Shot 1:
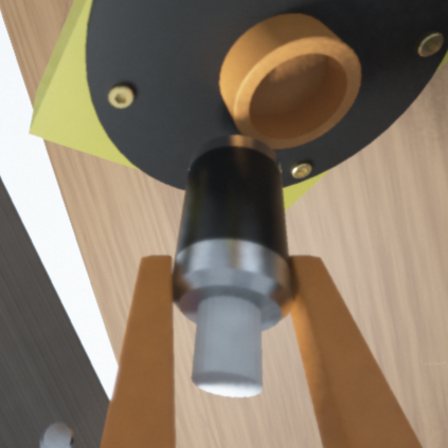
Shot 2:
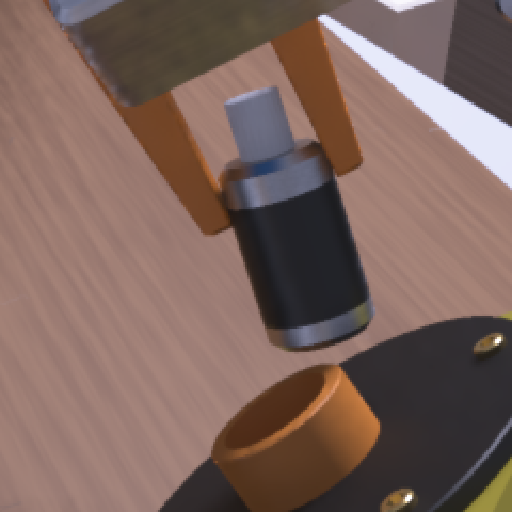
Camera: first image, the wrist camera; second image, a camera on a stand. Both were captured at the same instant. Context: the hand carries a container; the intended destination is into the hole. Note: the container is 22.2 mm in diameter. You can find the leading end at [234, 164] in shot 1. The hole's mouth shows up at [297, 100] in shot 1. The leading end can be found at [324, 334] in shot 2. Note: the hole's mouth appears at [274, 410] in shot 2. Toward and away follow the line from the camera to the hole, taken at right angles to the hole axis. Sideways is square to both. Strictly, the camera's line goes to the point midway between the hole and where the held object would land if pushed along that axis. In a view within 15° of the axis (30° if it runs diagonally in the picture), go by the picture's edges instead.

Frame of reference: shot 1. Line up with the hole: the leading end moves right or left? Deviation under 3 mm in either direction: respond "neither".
Right

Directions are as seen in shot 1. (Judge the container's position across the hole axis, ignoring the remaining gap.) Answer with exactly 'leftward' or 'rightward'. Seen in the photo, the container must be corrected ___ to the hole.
rightward

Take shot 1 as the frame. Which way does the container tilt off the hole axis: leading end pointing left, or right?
Right

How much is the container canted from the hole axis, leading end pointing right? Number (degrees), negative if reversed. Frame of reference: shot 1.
+16

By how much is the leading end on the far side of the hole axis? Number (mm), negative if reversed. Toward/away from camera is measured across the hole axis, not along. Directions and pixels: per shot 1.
+6.2

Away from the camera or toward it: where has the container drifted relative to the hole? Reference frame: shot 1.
Away from it
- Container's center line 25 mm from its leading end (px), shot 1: [231, 248]
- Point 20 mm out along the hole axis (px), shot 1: [339, 155]
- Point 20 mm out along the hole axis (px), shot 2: [215, 328]
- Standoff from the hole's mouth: 2.9 mm
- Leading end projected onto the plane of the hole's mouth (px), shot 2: [332, 345]
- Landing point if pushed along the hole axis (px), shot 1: [231, 157]

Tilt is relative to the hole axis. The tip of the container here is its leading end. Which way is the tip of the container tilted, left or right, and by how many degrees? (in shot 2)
Left, 17 degrees

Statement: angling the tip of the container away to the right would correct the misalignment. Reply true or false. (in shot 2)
true

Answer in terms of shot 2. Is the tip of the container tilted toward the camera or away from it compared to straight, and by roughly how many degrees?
Away from the camera, 2°

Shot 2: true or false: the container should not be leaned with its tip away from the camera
true
